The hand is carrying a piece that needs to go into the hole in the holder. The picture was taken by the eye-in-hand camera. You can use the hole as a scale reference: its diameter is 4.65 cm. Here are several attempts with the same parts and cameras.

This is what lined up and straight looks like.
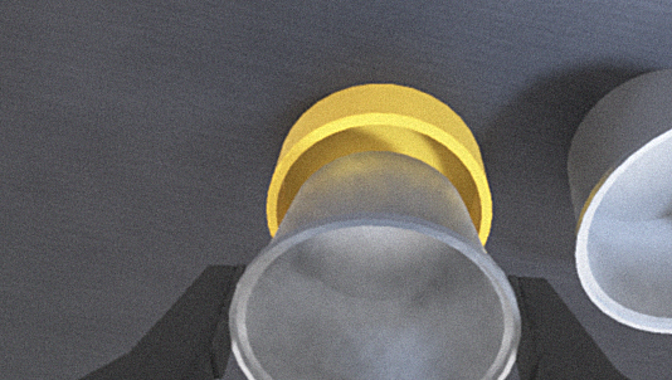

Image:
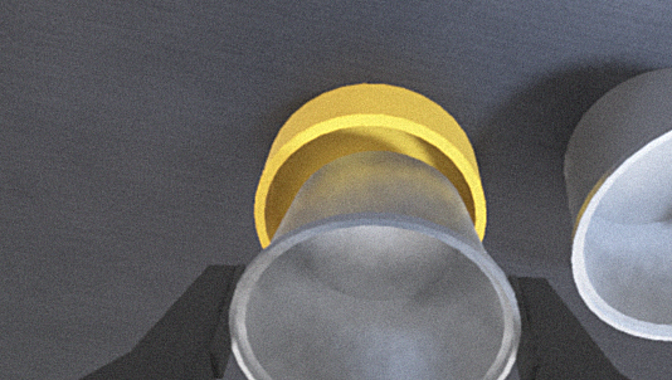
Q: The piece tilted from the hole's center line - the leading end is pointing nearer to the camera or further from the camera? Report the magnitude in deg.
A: 0°
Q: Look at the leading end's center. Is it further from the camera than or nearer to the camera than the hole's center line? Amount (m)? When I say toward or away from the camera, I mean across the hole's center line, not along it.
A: further, 0.0014 m
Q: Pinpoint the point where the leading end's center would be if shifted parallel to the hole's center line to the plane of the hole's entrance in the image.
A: [378, 230]

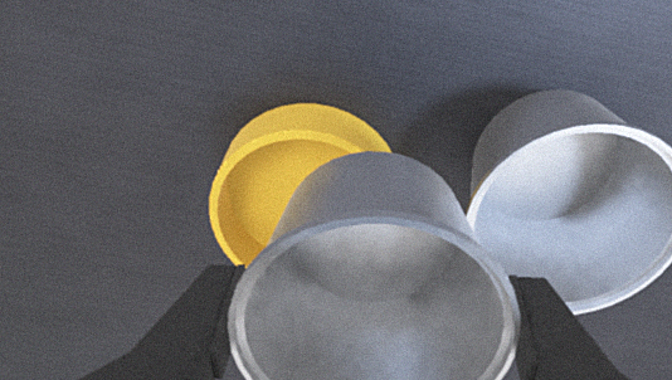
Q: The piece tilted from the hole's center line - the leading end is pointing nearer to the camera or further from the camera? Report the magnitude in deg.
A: further, 1°
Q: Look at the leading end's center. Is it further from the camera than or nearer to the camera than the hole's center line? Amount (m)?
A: nearer, 0.0140 m
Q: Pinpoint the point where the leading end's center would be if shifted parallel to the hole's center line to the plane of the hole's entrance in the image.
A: [374, 182]
